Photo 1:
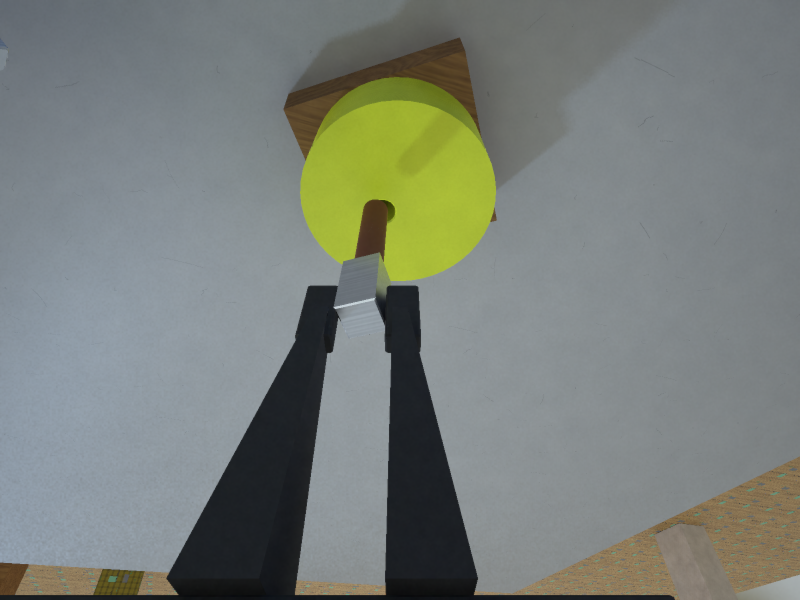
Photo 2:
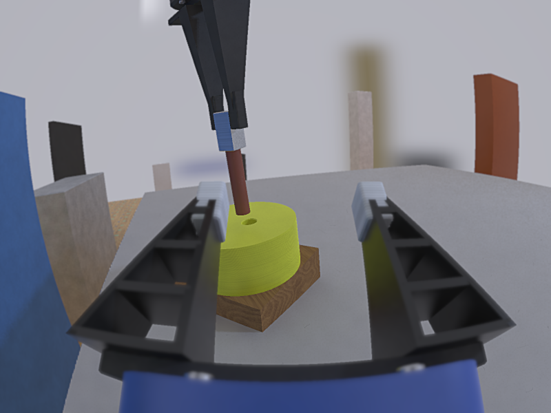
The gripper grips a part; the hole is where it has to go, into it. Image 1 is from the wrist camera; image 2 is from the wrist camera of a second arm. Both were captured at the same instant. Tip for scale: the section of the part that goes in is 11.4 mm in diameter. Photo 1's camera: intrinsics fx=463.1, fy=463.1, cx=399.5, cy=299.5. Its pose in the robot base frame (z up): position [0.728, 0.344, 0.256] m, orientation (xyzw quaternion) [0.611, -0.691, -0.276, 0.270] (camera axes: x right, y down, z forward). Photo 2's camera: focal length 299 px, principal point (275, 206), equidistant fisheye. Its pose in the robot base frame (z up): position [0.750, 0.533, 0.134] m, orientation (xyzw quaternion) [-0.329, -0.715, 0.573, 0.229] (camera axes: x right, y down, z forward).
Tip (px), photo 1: (375, 210)
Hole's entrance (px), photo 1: (383, 211)
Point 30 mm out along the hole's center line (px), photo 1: (381, 244)
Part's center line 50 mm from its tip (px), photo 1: (367, 271)
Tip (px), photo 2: (243, 212)
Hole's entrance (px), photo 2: (249, 221)
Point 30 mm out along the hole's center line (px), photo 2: (243, 186)
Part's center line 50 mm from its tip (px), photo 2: (232, 149)
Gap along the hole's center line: 11 mm
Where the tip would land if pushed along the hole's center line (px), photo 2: (245, 225)
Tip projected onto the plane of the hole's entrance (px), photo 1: (376, 200)
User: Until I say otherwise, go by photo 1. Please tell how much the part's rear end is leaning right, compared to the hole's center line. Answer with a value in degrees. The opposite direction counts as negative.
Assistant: -1
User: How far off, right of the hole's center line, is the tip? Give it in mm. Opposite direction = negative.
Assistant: -4
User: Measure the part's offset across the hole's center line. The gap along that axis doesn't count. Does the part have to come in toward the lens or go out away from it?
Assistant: out
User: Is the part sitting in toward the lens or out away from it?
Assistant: in
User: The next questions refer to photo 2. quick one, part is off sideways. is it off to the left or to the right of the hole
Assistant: to the left
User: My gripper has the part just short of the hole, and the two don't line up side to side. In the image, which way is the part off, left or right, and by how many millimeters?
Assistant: Left, 4 mm
